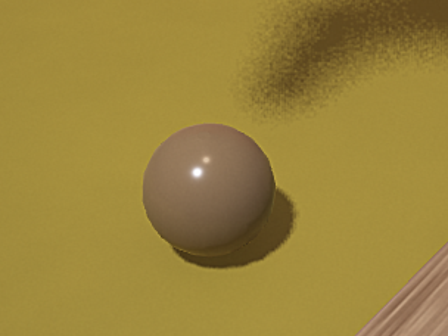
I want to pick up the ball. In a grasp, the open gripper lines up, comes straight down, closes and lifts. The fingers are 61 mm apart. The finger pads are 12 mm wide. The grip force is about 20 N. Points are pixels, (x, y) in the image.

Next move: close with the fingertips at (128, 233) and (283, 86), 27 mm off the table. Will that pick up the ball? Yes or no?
No
